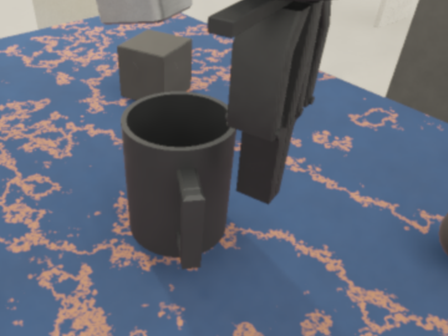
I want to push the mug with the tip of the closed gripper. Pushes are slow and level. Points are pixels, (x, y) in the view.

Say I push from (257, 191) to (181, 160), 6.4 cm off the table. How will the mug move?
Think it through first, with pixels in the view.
In the view, it goes mostly left.
The center of mass is at (179, 187). Projected to the push's height, it's at (179, 157).
The push's line passes through the center of mass.
Pushing left, through the center of mass, slides it with almost no turn.
Answer: It slides along with almost no turn.
